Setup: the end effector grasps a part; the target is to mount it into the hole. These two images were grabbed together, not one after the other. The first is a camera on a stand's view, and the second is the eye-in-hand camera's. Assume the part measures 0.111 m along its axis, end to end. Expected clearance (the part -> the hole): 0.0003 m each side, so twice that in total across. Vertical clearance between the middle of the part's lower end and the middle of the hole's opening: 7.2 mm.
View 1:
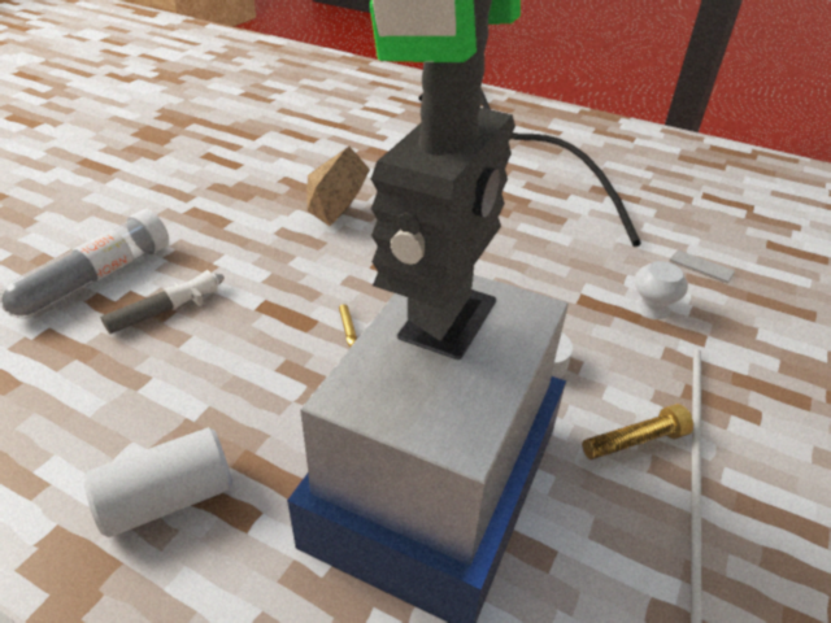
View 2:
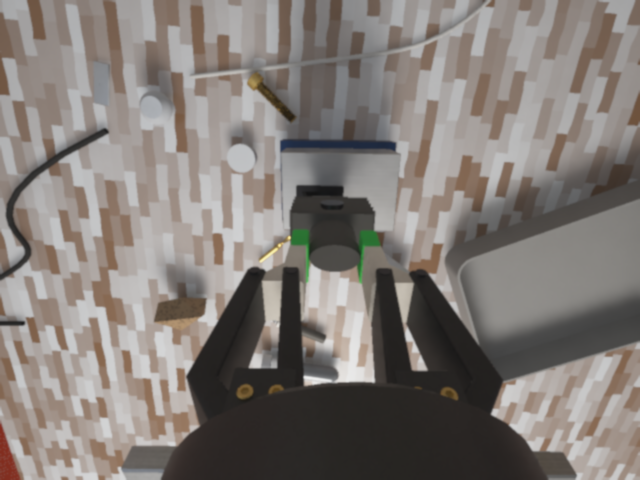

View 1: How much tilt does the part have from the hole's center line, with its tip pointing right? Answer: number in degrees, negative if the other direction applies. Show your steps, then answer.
Tip at [436, 312]
50 mm back along its center line: [445, 191]
If it were straight, that would be at [445, 191]
The difference has a component of 0.0 px left
At about 3.15 px/mm, that's 0.0 / 3.15 = 0.0 mm
Its rear end leans asin(0.0 / 50) = 0° that way
Answer: 0
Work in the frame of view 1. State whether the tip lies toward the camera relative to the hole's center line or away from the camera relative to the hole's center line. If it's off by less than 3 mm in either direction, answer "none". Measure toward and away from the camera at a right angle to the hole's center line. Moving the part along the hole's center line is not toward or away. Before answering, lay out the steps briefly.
View 1: tip at [436, 312], hole at [448, 315]
View 2: tip at [329, 205], hole at [319, 201]
Let g be the gap along the axis, d the offset away from view 1's camera, and s the offset to the right in view 1
s ≈ -4.5 mm
In view 1 it looks 0.9 mm out along the axis: 0.76 g + 0.65 d + 0.01 s = 0.9
In view 2 it looks 8.2 mm across the axis (right is positive): -0.93 d - 0.36 s = 8.2
Solving: g = 7.3 mm, d = -7.1 mm
Answer: toward
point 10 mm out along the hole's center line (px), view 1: [450, 295]
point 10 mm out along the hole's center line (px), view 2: [319, 204]
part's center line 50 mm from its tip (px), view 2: [331, 223]
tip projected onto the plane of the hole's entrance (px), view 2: [329, 203]
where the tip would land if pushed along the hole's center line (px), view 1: [435, 326]
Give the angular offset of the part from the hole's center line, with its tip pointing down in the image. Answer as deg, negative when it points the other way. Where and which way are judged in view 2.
0
